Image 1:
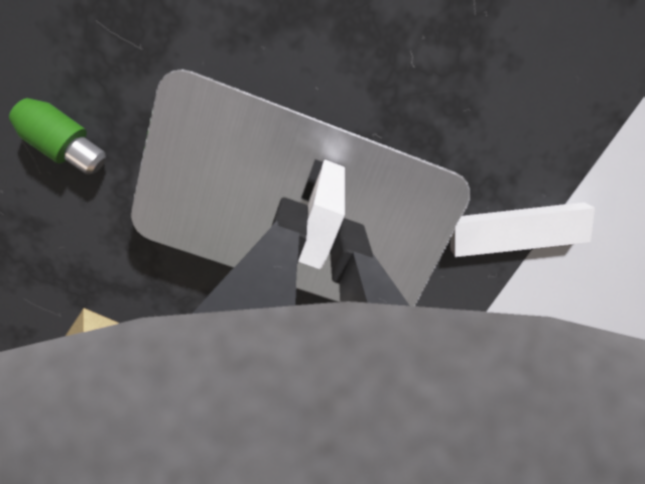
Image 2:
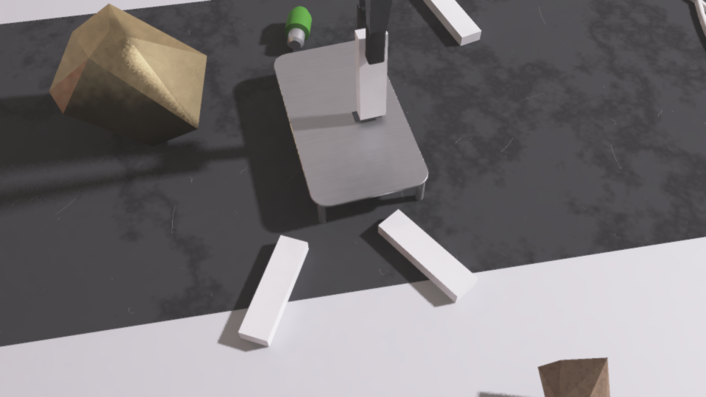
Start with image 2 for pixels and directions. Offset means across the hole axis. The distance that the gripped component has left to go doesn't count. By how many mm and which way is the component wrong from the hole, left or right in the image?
3.1 mm right
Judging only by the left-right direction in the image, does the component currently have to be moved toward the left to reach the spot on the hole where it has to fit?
Yes
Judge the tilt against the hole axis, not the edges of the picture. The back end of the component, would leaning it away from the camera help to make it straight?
No
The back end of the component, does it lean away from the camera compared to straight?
Yes
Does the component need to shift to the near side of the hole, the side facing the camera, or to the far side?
far
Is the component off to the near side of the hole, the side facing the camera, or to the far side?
near
